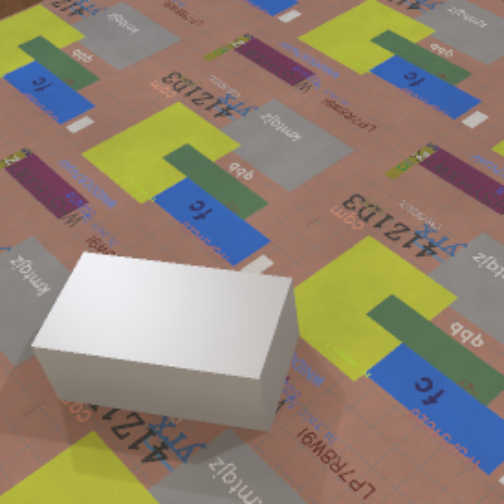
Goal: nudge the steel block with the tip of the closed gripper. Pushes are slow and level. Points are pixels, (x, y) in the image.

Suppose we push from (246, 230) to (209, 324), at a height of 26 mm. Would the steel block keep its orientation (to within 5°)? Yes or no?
No
